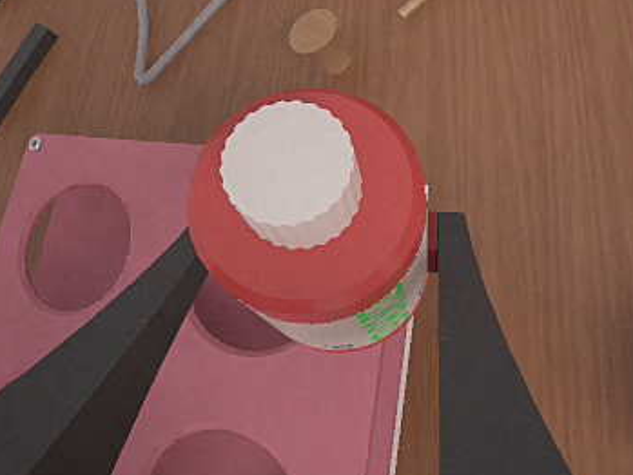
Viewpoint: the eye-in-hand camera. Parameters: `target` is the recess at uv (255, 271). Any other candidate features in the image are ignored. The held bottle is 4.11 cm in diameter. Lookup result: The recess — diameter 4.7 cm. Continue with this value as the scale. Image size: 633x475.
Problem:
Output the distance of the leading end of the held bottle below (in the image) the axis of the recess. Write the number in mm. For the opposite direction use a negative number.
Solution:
7.1

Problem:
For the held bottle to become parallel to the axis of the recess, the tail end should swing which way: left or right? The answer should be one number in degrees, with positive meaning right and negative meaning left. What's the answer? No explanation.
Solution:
-9.1

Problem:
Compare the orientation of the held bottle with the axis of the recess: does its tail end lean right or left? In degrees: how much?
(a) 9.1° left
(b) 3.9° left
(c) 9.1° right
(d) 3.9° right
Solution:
c

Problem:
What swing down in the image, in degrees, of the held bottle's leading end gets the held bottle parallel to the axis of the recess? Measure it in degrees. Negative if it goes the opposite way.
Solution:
0.7
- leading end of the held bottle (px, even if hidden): (341, 268)
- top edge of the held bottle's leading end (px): (344, 196)
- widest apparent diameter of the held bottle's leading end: 155 px
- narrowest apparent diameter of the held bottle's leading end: 148 px
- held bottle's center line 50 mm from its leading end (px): (303, 195)
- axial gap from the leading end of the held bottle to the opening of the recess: 28.9 mm
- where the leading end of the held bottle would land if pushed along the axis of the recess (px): (371, 295)
